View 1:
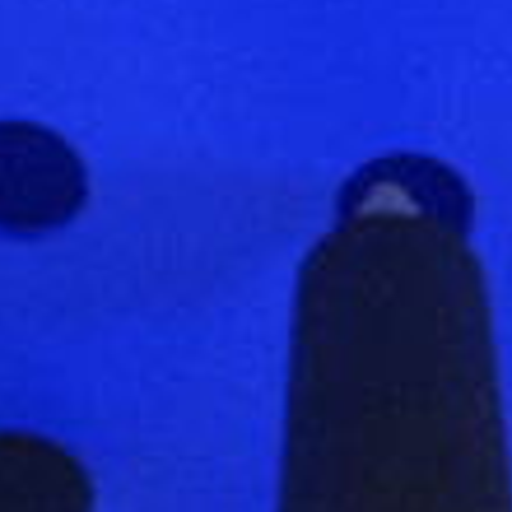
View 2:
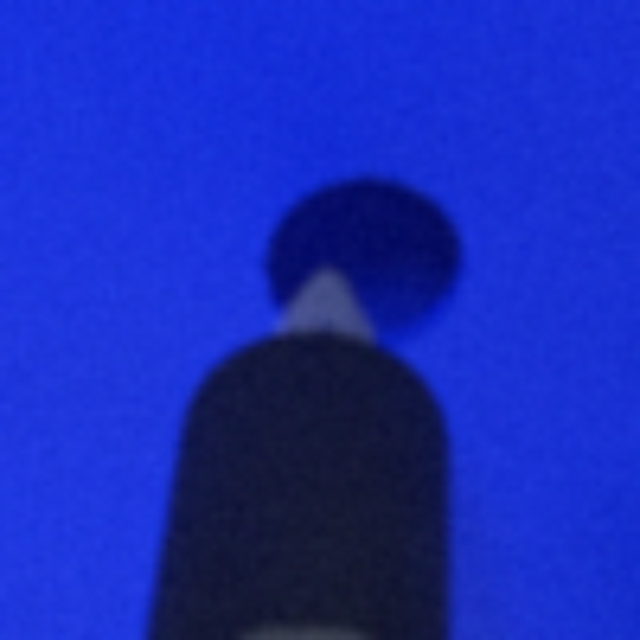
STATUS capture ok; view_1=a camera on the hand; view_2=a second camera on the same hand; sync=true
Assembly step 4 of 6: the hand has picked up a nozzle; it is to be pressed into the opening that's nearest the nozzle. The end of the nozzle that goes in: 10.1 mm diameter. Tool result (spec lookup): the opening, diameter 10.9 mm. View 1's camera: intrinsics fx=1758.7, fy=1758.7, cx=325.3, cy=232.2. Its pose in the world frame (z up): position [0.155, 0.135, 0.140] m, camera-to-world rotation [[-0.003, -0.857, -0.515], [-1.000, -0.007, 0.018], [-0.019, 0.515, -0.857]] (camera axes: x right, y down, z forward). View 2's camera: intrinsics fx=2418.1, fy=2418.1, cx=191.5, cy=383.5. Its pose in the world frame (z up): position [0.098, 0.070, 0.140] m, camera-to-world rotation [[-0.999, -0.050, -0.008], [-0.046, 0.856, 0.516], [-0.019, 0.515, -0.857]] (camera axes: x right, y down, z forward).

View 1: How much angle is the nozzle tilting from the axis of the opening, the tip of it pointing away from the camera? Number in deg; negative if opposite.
4.0
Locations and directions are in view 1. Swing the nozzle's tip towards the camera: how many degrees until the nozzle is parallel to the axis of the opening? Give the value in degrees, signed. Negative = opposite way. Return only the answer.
4.0
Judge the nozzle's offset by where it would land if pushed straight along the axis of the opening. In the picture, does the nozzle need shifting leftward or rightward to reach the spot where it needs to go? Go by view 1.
It needs shifting rightward.
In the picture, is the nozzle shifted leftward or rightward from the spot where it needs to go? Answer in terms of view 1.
It's shifted leftward.
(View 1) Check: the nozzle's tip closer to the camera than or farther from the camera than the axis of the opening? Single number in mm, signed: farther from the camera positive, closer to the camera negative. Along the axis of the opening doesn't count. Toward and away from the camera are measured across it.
-2
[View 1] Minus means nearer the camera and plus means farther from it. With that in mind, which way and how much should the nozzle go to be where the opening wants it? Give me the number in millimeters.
+2 mm
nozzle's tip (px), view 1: (387, 194)
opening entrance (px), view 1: (404, 214)
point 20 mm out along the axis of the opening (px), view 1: (410, 367)
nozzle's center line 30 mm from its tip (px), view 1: (392, 410)
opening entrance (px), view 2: (364, 267)
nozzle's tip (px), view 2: (328, 288)
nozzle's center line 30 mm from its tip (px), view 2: (299, 617)
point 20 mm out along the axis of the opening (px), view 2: (381, 469)
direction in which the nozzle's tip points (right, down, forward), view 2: [0.09, -0.51, 0.85]
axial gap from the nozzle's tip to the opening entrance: 0 mm
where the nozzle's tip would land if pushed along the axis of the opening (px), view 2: (327, 286)
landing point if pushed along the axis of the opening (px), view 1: (387, 193)
